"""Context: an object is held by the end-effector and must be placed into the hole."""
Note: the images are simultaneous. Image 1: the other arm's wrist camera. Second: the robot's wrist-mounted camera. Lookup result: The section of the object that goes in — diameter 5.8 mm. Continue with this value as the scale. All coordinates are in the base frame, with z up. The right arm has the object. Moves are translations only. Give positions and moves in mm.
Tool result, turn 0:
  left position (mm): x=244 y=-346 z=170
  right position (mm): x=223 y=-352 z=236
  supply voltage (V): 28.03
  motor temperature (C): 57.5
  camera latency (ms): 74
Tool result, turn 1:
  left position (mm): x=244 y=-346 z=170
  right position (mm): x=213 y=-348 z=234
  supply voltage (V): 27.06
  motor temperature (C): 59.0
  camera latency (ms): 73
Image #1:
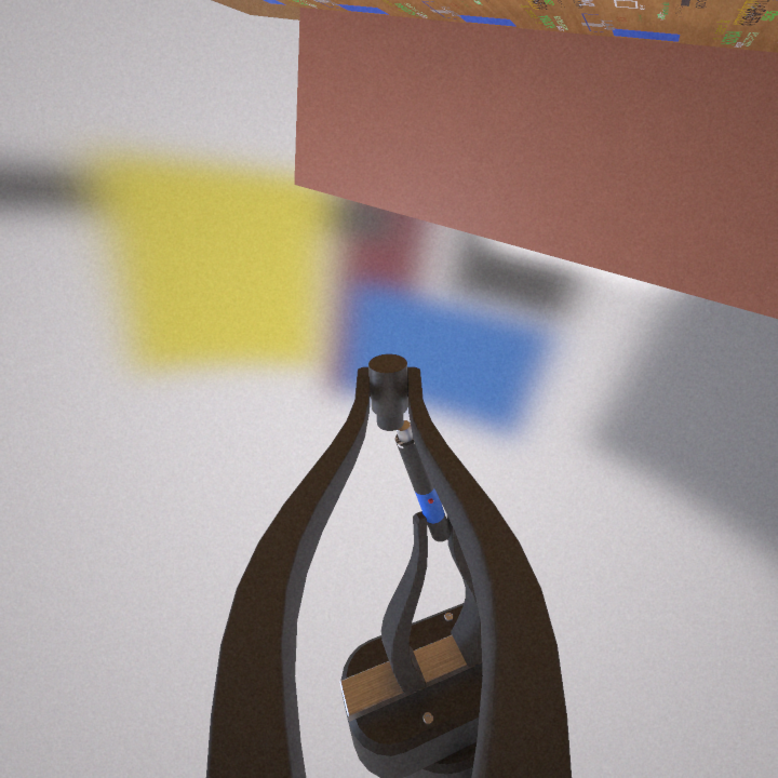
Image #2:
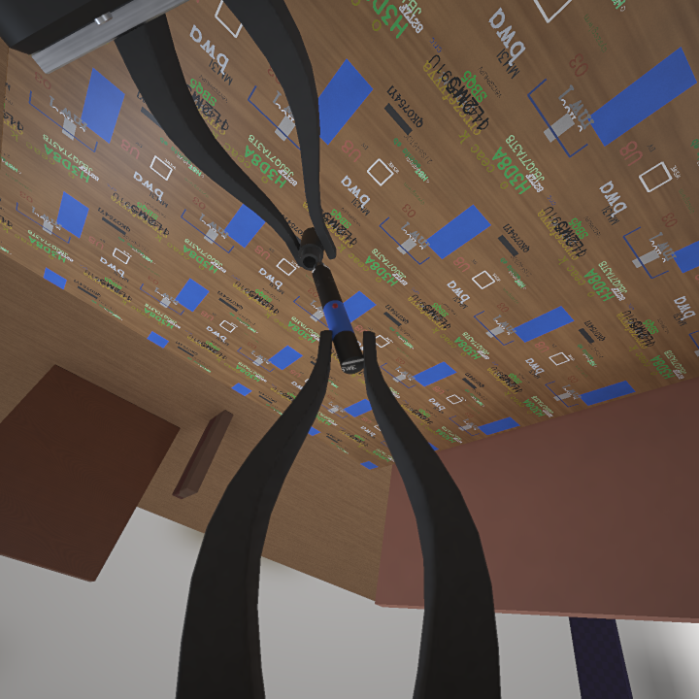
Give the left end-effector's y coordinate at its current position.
-346
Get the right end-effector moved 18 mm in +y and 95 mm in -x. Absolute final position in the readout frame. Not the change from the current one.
x=118 y=-330 z=234
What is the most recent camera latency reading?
73 ms
